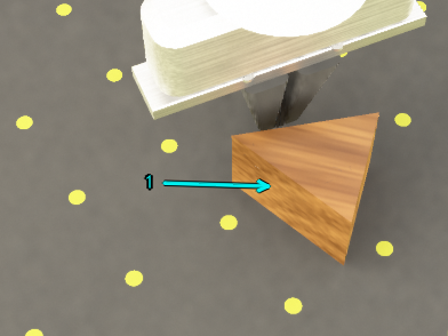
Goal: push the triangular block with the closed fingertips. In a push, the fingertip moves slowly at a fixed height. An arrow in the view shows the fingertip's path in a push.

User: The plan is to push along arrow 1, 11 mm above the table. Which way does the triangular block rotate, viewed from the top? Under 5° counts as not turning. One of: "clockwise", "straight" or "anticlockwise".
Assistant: clockwise
